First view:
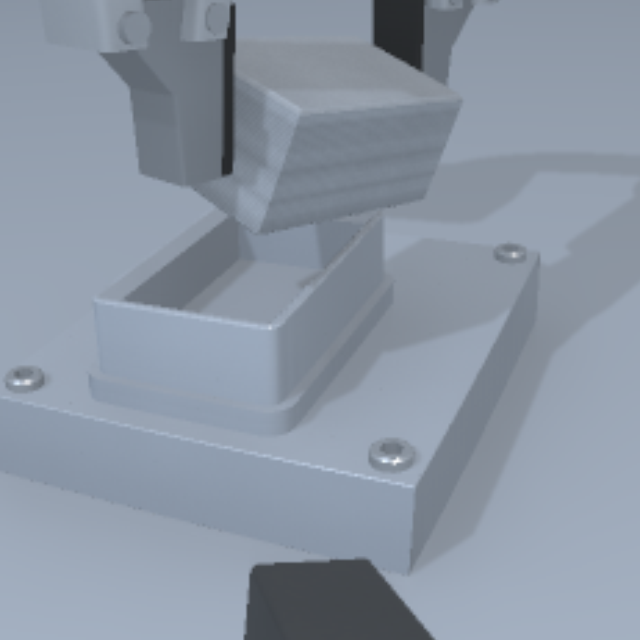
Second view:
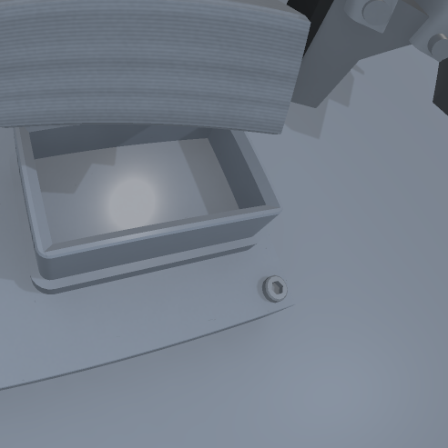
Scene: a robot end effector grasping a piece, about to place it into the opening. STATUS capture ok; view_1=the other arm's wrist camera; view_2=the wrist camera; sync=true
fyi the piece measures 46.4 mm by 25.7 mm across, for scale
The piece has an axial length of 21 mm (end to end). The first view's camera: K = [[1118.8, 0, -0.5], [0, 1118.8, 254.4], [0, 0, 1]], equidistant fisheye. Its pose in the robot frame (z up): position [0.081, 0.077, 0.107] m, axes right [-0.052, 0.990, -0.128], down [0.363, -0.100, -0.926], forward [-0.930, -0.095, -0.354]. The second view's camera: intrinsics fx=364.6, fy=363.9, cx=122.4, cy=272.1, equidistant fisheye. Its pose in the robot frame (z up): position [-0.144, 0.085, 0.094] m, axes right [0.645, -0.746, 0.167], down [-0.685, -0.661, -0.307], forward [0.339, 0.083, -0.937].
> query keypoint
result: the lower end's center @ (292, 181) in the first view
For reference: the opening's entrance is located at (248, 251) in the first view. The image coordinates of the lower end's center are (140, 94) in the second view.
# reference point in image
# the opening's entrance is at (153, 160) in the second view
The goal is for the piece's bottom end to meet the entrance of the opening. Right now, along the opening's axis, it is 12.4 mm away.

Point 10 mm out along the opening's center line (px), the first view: (245, 196)
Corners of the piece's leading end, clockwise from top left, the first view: (152, 159), (320, 137), (417, 201), (256, 235)
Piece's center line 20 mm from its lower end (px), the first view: (329, 74)
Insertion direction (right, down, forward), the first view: [0.13, 0.93, 0.35]
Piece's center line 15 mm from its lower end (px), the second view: (143, 18)
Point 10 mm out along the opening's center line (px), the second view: (166, 129)
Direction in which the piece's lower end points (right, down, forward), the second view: [0.00, 0.61, 0.79]
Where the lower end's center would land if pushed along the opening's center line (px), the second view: (128, 134)
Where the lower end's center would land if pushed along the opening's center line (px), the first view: (295, 248)

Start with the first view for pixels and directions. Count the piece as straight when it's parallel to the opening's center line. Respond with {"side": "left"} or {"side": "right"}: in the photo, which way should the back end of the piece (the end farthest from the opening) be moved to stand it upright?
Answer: {"side": "left"}

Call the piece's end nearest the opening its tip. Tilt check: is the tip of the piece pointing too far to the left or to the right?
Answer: left

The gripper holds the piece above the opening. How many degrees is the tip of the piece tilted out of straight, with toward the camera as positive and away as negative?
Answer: -6°

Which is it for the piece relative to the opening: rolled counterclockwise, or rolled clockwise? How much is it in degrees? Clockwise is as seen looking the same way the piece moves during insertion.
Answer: Clockwise, 19 deg

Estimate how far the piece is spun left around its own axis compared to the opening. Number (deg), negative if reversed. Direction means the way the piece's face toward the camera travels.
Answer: 19

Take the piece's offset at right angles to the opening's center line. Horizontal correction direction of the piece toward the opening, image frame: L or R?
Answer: L

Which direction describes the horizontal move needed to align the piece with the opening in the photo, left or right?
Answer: Left

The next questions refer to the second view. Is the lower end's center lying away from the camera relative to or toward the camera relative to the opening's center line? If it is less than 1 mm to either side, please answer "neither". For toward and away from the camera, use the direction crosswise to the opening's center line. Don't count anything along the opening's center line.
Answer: Away

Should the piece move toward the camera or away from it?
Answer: toward
